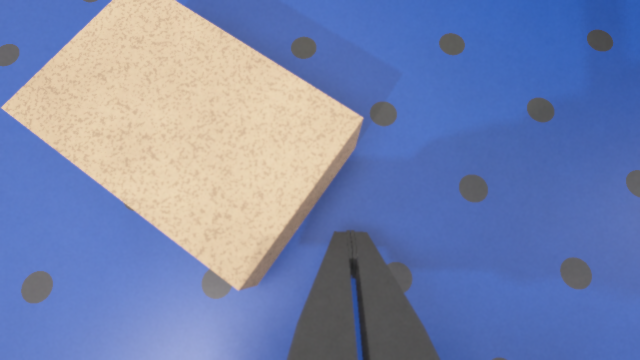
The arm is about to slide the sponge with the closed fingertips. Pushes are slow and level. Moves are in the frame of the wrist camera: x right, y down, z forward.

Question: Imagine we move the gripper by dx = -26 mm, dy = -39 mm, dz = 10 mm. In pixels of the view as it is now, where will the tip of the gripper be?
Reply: [282, 137]

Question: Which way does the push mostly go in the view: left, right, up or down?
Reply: up

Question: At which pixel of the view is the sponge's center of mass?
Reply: [196, 130]

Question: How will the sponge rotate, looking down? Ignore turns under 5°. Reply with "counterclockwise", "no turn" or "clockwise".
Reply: counterclockwise
